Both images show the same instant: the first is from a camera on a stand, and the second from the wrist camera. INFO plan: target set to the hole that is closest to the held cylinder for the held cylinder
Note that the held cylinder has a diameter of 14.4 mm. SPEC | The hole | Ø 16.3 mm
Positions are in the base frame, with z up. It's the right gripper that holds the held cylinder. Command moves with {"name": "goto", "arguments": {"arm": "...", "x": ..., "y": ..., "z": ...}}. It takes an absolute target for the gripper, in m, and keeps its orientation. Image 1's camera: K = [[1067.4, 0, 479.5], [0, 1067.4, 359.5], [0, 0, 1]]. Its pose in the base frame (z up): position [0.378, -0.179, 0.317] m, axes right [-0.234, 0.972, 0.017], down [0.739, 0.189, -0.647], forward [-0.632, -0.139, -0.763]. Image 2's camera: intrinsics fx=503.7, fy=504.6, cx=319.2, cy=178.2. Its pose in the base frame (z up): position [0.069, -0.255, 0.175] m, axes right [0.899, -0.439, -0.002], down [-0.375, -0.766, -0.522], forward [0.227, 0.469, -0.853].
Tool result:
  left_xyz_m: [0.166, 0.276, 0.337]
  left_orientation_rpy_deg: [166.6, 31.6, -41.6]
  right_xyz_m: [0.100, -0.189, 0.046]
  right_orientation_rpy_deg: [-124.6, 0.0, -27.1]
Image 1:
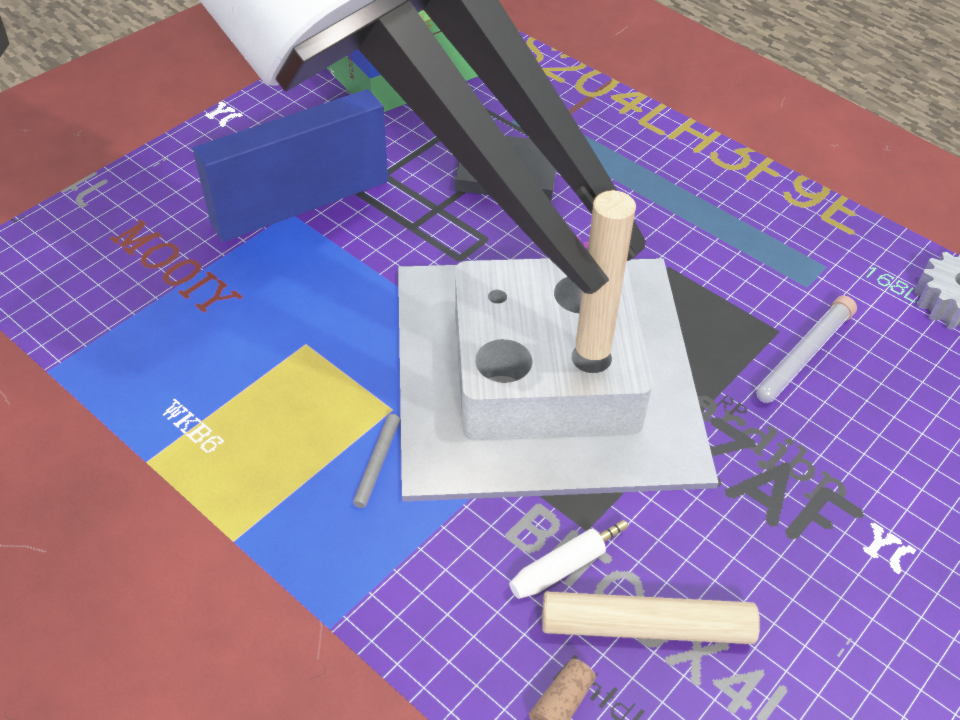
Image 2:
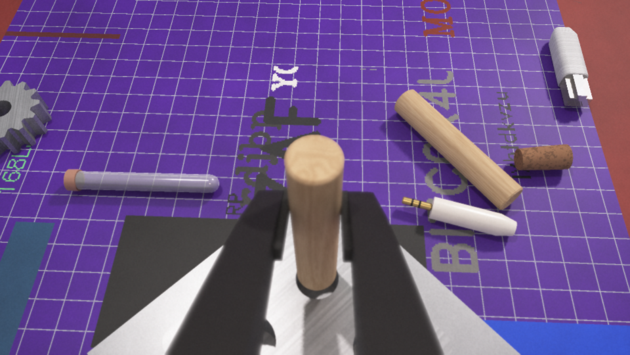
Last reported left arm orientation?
[166.6, 31.6, -41.6]
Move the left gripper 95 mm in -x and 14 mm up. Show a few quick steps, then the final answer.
Now at [0.166, 0.276, 0.337]
Move by [-0.095, 0.000, 0.014]
x: 0.166 - 0.095 = 0.071
y: 0.276 + 0.000 = 0.276
z: 0.337 + 0.014 = 0.351
Final answer: {"name": "goto", "arguments": {"arm": "left", "x": 0.071, "y": 0.276, "z": 0.351}}
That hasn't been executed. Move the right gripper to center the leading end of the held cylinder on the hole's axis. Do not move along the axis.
{"name": "goto", "arguments": {"arm": "right", "x": 0.100, "y": -0.189, "z": 0.046}}
